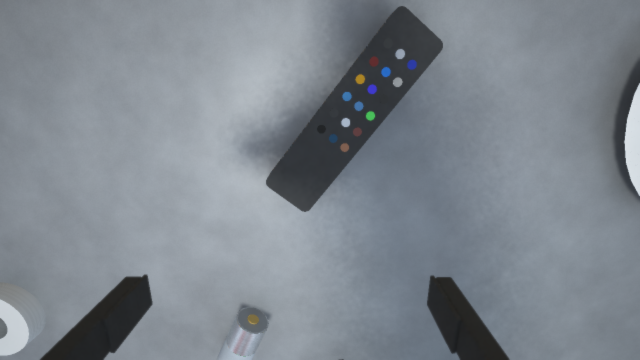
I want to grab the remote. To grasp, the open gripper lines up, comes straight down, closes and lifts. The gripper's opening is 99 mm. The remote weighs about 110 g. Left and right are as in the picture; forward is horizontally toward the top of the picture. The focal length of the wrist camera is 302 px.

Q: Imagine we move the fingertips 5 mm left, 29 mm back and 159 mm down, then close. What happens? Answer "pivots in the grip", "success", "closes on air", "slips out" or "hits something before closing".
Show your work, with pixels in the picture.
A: Open fingertips: (245, 204) and (357, 205)
Their height above the table: 9 mm
Way in: clear.
The fingers overlap it by 9 mm from their tips.
They meet a corner or a slope.
That's too steep for friction to hold.
Answer: slips out
